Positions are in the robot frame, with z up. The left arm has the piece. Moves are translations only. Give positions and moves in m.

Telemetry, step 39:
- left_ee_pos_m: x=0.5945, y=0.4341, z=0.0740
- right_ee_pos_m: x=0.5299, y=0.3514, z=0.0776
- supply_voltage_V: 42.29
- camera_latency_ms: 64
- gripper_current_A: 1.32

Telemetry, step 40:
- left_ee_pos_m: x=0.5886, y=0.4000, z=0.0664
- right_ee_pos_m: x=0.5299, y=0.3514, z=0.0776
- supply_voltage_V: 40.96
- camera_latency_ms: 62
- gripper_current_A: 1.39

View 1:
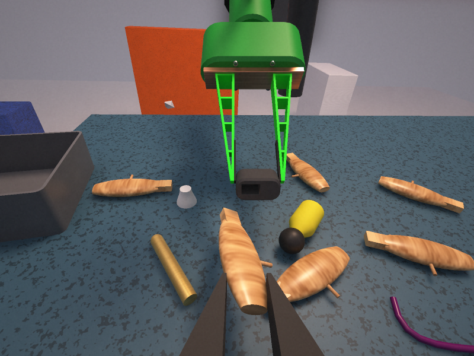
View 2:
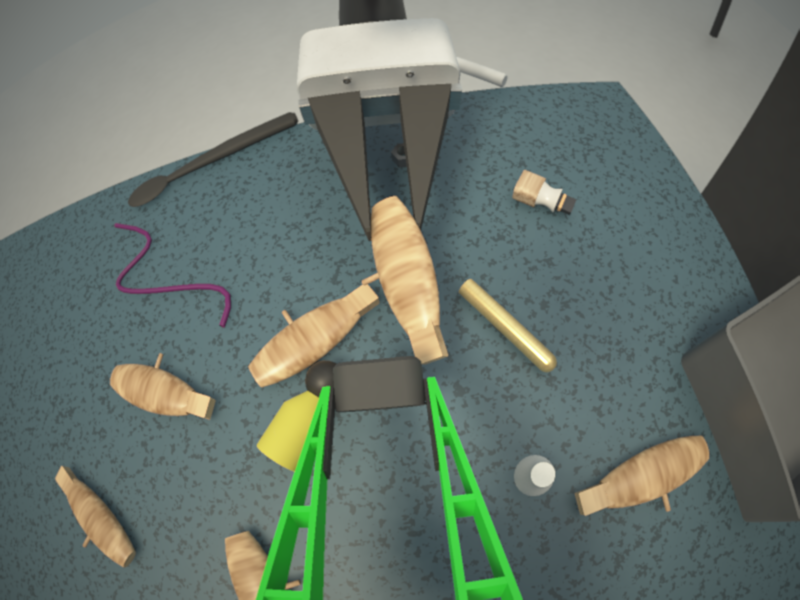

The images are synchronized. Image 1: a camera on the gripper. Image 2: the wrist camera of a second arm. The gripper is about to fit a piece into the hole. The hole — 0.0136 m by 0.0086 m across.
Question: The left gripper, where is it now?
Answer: x=0.5886, y=0.4000, z=0.0664
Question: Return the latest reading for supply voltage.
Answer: 40.96 V
